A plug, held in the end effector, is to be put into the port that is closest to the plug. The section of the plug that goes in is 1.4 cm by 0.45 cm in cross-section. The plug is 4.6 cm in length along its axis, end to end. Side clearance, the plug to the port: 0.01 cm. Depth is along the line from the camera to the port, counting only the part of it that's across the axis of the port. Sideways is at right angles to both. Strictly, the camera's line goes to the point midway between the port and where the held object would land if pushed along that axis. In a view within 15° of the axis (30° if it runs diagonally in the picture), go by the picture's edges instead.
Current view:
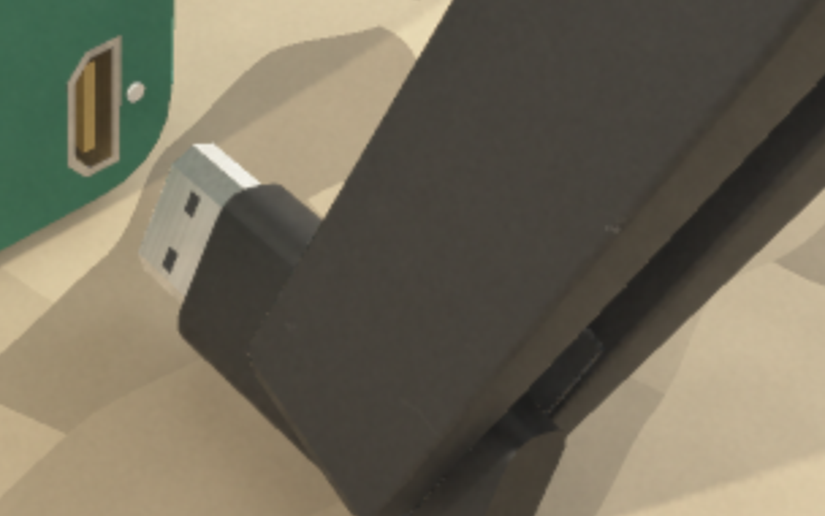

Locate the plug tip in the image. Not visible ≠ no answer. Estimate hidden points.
(170, 205)
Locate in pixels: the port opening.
(93, 111)
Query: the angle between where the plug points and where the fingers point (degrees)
75°
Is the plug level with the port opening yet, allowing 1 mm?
No
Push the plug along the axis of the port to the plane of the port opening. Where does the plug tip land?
(93, 139)
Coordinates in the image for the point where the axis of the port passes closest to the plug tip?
(171, 177)
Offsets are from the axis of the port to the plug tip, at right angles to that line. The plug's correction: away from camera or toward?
Toward the camera.
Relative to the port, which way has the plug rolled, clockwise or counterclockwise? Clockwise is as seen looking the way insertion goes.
Clockwise
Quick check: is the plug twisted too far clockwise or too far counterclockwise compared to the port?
clockwise
